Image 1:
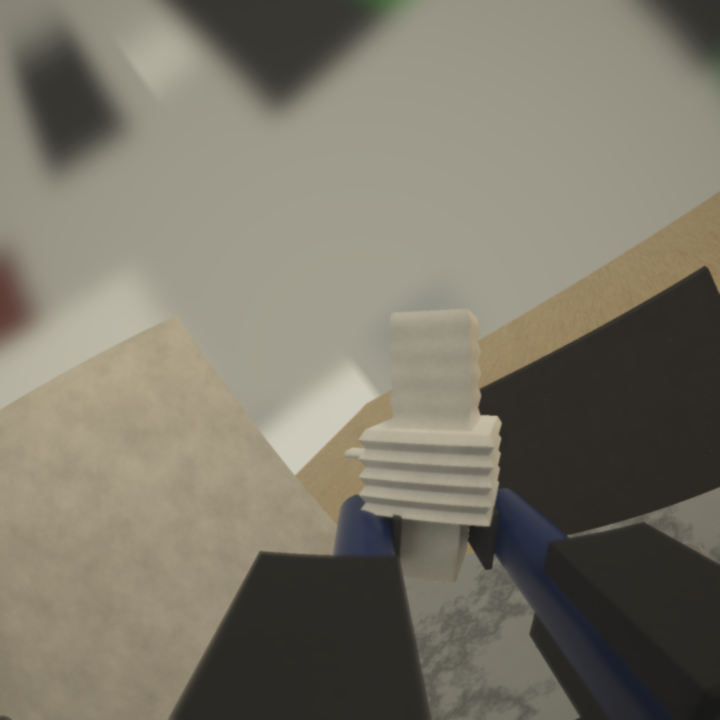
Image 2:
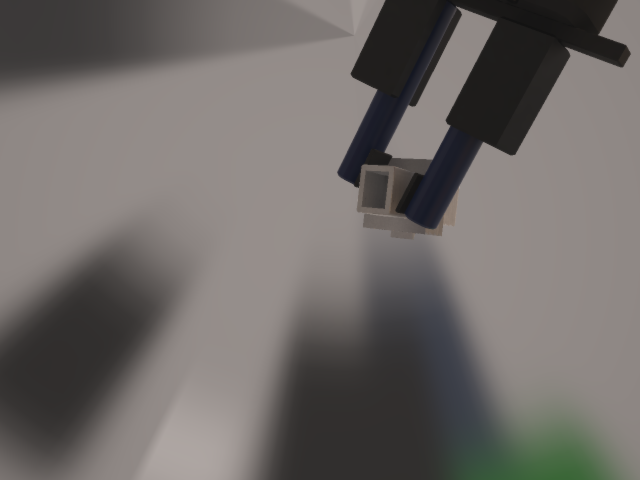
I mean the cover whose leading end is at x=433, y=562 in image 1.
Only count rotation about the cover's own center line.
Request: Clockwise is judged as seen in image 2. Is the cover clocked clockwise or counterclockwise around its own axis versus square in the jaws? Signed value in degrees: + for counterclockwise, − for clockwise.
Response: 23
